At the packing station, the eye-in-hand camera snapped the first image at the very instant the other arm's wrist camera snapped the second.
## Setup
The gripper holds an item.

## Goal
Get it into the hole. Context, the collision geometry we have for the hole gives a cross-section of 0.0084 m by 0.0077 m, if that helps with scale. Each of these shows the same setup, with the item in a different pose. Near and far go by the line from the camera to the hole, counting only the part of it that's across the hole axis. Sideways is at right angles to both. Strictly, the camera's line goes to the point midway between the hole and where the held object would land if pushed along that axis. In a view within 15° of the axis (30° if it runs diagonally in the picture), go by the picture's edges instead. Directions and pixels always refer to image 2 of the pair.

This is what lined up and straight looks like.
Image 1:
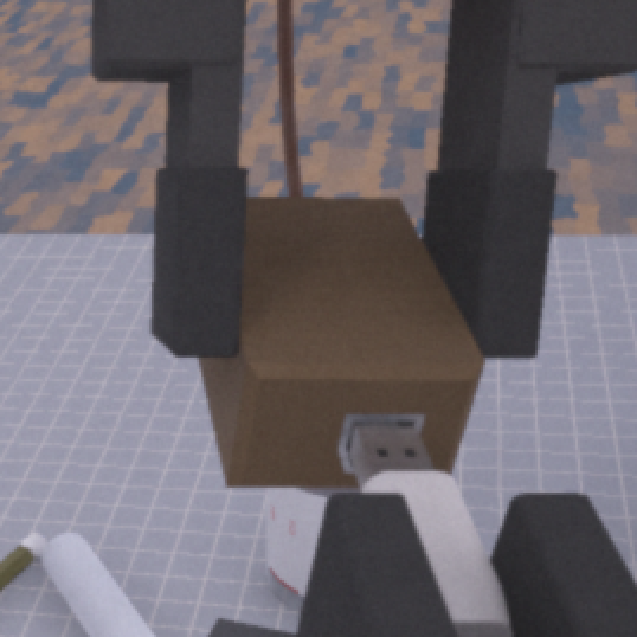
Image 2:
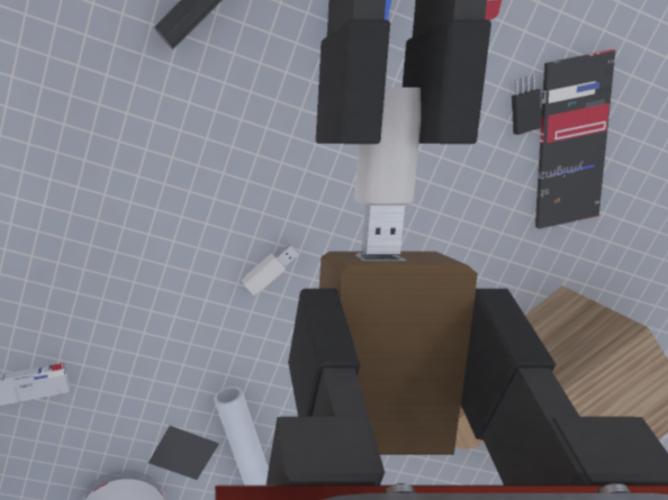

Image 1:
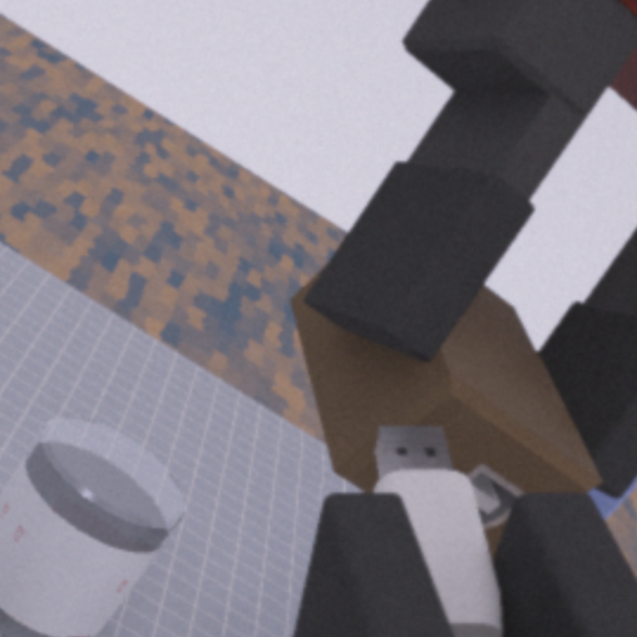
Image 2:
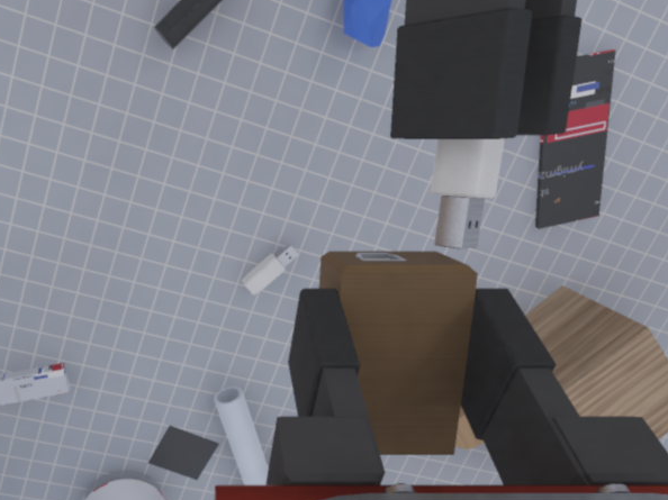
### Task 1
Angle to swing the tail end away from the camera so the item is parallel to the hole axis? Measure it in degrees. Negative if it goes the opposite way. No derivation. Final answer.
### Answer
-4
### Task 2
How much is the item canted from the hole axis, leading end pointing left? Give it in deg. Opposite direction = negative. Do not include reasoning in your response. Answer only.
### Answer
2
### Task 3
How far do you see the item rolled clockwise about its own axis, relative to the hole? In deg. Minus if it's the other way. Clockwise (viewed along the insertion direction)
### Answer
-40
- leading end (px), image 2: [454, 246]

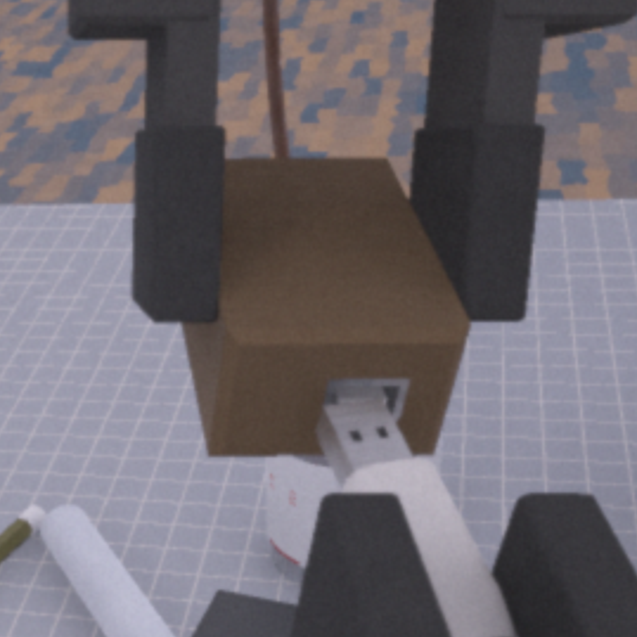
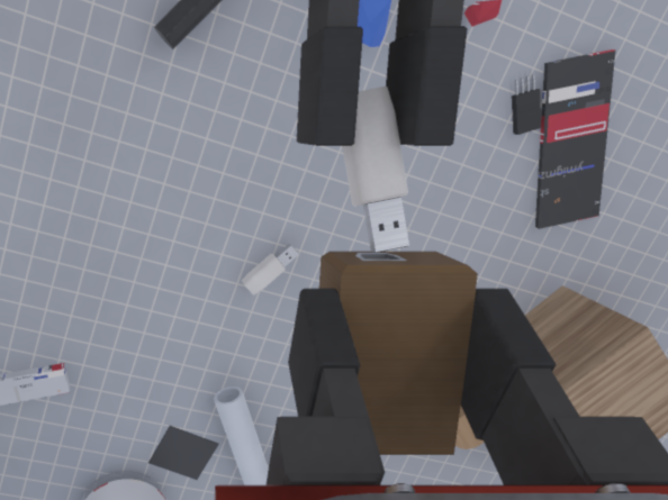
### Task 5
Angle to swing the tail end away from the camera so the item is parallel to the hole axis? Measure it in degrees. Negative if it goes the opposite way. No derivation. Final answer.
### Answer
-7
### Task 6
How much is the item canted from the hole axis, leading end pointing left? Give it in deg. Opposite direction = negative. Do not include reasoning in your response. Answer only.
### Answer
-14
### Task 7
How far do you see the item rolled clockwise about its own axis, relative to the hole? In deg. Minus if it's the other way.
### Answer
1
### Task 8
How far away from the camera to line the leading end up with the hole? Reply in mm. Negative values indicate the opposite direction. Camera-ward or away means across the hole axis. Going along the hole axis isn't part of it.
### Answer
-1
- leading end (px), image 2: [388, 249]

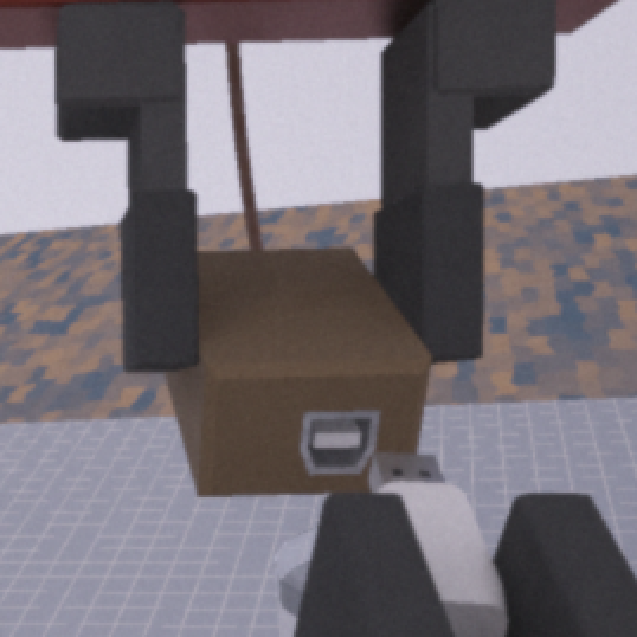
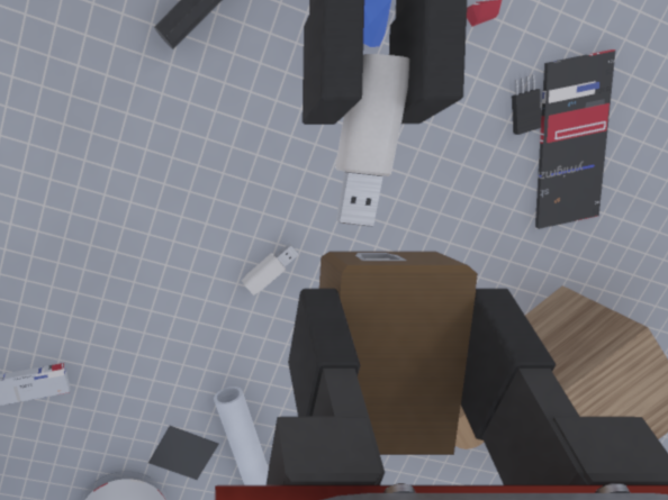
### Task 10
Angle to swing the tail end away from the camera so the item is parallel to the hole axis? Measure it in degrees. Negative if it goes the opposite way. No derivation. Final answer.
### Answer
-2
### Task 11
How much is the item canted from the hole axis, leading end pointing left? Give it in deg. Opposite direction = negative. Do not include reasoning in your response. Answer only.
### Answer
6
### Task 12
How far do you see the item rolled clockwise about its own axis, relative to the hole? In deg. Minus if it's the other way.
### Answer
2
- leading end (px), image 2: [352, 223]

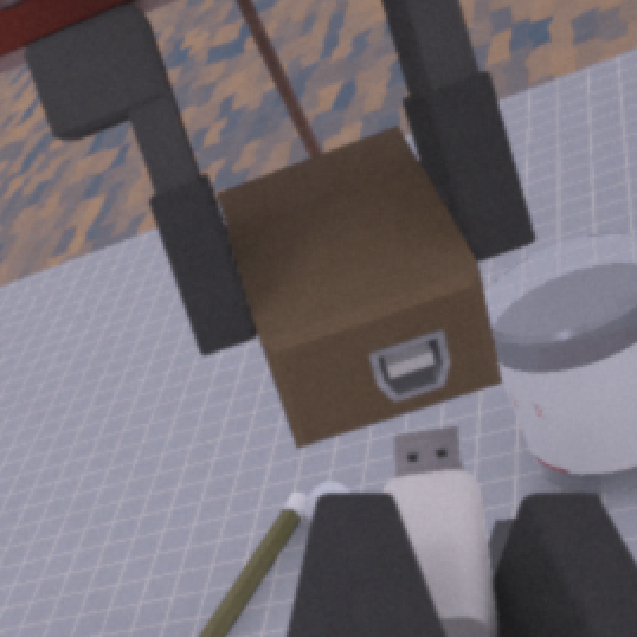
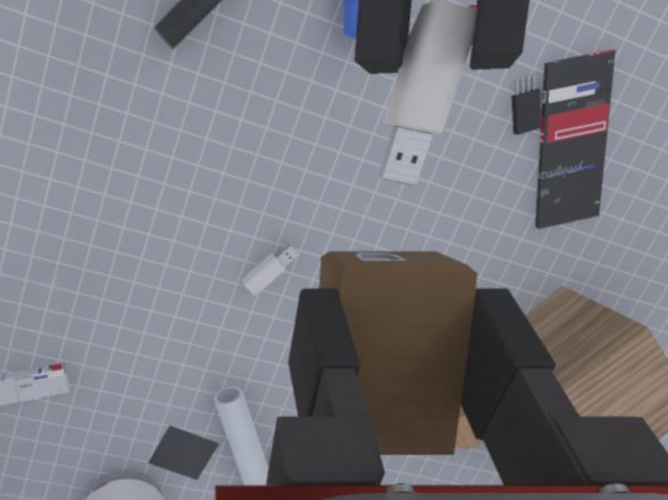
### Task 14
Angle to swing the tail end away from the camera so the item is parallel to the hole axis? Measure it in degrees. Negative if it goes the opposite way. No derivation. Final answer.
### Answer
1
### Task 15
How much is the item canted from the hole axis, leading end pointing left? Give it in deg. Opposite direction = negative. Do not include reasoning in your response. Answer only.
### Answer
12
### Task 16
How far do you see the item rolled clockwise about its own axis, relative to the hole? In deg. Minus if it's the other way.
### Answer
3
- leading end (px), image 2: [394, 180]

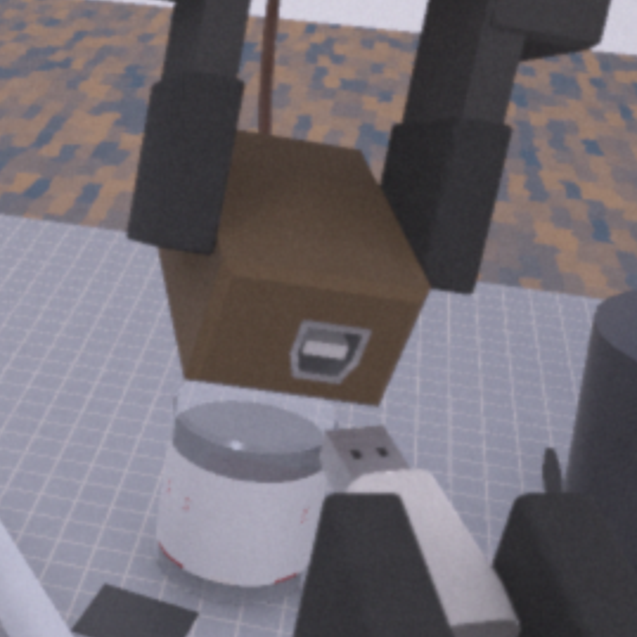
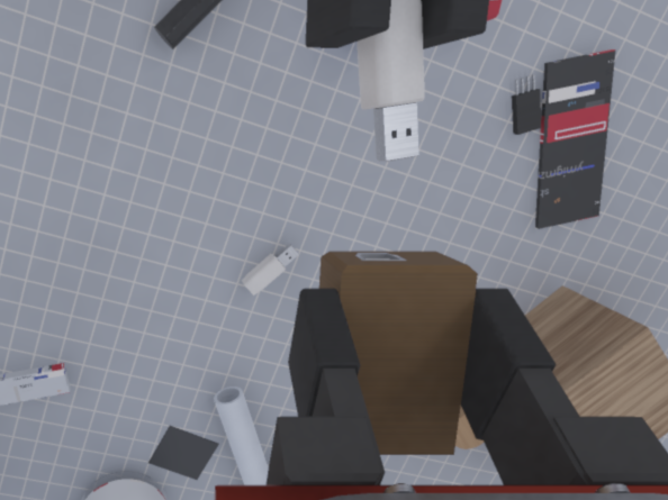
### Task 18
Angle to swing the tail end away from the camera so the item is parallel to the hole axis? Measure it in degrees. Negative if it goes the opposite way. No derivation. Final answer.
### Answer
4
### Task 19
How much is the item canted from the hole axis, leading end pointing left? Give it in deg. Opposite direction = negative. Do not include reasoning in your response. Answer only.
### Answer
-8
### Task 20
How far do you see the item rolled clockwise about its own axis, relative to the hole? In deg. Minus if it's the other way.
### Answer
-9
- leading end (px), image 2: [394, 158]
